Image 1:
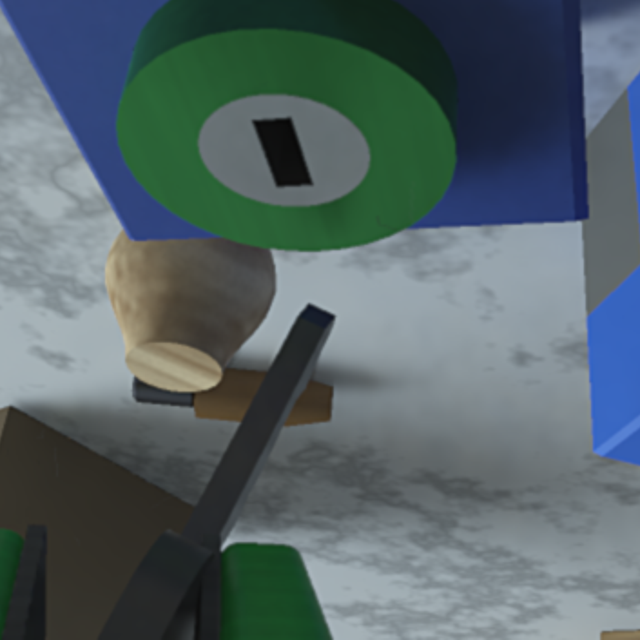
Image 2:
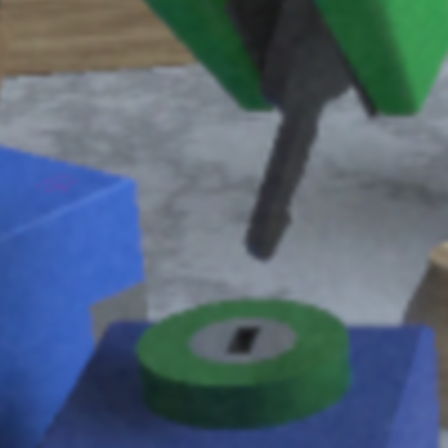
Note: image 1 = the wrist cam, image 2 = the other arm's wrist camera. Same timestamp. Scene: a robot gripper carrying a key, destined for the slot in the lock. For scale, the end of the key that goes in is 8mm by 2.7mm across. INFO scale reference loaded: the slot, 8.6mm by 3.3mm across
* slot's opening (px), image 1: (283, 153)
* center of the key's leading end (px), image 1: (321, 314)
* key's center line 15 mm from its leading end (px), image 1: (245, 460)
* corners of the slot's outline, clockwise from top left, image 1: (251, 119), (291, 116), (314, 185), (276, 187)
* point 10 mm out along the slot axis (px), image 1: (268, 253)
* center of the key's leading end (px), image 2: (260, 256)
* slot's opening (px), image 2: (243, 340)
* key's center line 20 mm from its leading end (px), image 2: (299, 129)
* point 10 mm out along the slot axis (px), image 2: (238, 271)
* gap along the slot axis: 5 mm
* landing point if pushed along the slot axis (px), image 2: (263, 291)
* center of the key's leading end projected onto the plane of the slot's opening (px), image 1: (326, 265)
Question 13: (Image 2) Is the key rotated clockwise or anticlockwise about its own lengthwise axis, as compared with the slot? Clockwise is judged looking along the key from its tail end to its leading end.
clockwise
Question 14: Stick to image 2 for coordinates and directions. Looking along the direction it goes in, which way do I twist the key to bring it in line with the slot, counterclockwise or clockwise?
Twist it 19.1° counterclockwise.
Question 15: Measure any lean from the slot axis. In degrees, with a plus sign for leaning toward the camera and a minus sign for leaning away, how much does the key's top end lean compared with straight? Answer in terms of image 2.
+5.0°
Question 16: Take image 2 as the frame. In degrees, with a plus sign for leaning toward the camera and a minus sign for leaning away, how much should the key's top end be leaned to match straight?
-5.0°
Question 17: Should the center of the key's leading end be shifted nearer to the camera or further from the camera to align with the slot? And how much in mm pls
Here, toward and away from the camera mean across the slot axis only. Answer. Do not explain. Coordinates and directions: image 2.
16 mm nearer
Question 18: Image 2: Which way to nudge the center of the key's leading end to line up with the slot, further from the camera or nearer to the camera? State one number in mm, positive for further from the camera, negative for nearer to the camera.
-16
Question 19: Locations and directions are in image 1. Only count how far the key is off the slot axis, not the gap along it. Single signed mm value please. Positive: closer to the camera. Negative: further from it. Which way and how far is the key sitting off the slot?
-15
